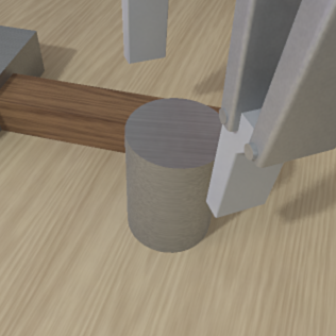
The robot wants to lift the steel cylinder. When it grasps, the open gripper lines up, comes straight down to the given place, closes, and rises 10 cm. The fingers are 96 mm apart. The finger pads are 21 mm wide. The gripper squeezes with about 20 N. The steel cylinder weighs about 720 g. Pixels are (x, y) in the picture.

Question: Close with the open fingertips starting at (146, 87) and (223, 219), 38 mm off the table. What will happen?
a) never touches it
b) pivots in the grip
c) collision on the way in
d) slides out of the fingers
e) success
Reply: e
